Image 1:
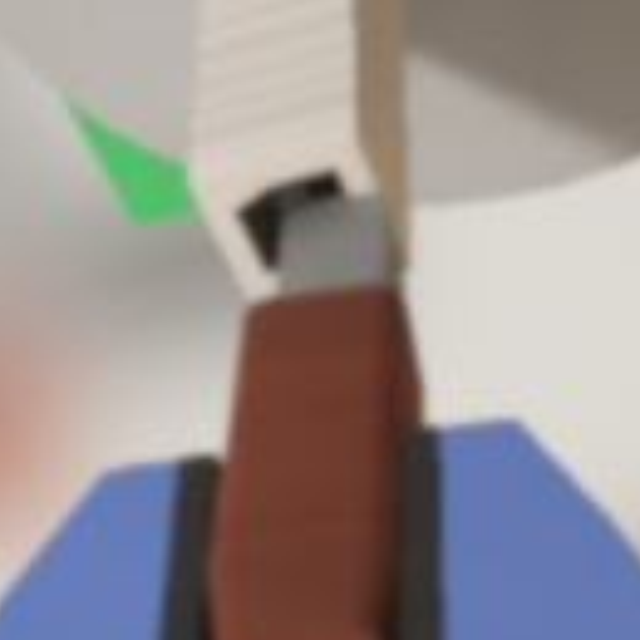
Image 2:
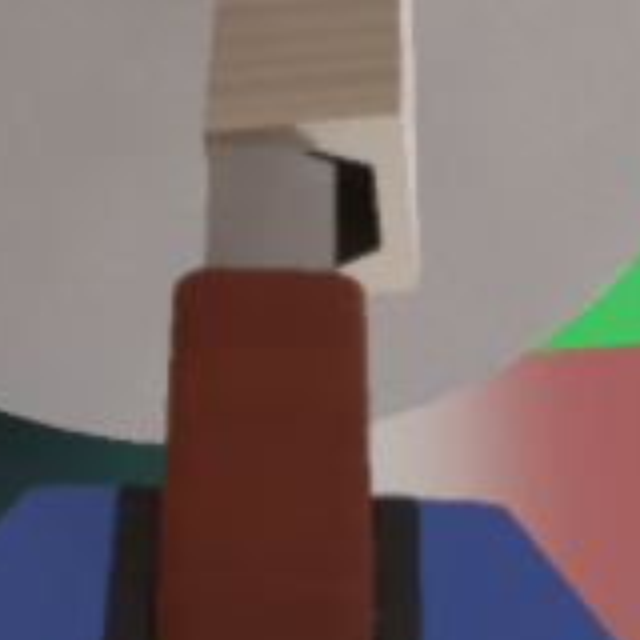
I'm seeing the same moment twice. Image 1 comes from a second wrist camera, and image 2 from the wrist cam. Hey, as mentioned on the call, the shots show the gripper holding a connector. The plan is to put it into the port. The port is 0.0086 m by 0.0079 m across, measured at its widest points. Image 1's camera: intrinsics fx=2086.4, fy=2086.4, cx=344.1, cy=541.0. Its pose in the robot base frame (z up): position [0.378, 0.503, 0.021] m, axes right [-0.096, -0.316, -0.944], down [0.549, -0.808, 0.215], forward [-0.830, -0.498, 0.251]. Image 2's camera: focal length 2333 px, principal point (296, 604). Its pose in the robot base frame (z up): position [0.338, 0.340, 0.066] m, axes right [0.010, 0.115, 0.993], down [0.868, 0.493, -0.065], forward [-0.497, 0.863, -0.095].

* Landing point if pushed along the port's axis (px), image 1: (344, 237)
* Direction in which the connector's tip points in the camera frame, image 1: [0.05, -0.69, 0.72]
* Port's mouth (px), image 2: (313, 212)
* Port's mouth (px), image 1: (302, 228)
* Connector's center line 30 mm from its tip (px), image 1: (320, 543)
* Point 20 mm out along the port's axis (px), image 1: (299, 441)
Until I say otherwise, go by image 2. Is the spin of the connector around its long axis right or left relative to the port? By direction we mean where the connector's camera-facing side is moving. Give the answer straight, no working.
Right
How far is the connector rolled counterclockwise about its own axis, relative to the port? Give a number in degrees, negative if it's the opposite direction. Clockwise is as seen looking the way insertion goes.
-8.6
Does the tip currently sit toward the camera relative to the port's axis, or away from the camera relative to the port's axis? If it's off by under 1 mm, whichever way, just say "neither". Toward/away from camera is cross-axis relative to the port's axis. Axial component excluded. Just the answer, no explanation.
Toward
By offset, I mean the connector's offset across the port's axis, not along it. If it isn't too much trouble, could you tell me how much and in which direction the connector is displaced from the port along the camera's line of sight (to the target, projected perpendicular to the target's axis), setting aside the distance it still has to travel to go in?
1 mm toward the camera
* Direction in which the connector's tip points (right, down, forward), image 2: [0.00, -0.76, 0.64]
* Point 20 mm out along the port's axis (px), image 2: (306, 419)
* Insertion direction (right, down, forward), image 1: [0.00, -0.76, 0.65]
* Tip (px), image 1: (344, 243)
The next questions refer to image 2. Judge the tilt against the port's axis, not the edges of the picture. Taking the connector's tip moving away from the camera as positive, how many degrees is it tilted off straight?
-6.7°
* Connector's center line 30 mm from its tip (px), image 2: (264, 576)
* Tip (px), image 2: (269, 196)
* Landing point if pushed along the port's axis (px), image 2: (270, 191)
